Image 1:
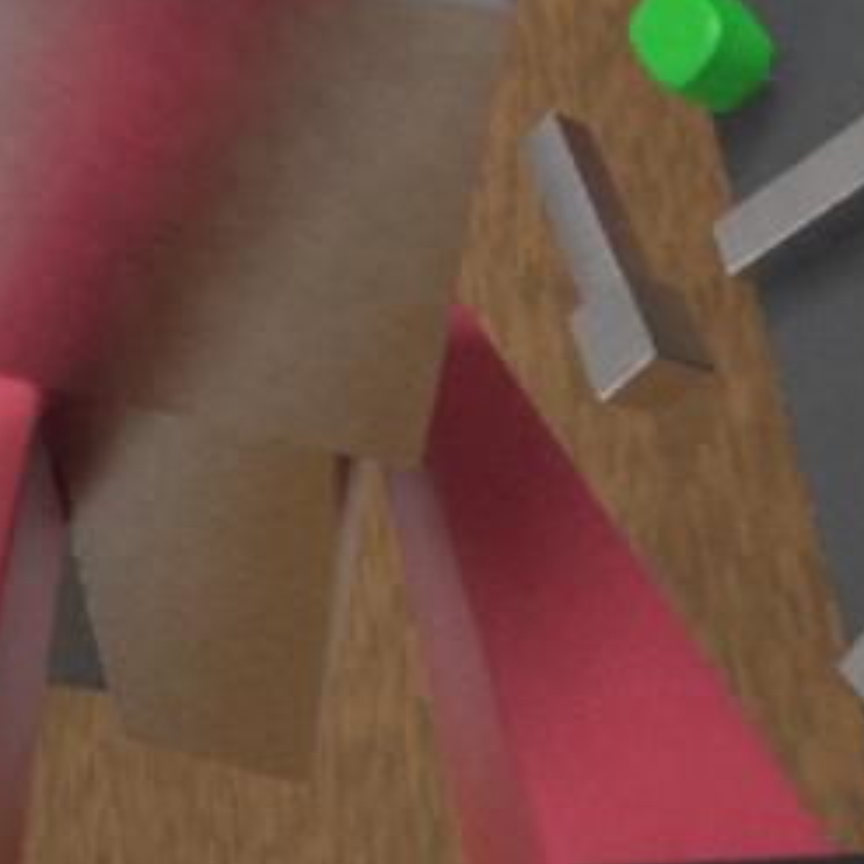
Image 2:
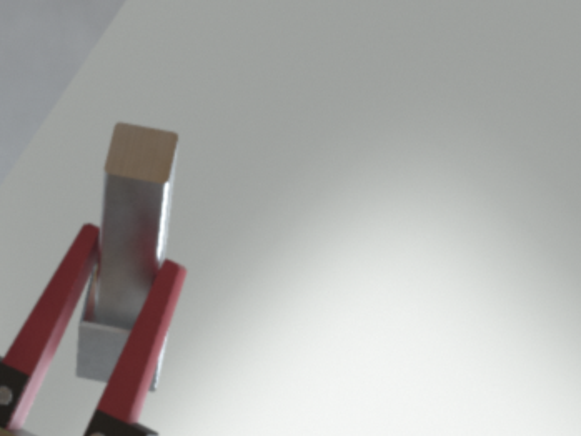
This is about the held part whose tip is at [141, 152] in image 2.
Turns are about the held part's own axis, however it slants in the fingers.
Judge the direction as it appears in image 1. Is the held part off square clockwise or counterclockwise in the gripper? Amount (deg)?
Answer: 17° clockwise

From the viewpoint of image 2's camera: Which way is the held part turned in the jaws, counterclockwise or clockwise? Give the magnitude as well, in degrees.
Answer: 17° counterclockwise

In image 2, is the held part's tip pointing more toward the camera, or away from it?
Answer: Toward

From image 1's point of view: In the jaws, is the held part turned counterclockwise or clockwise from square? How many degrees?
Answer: 17° clockwise
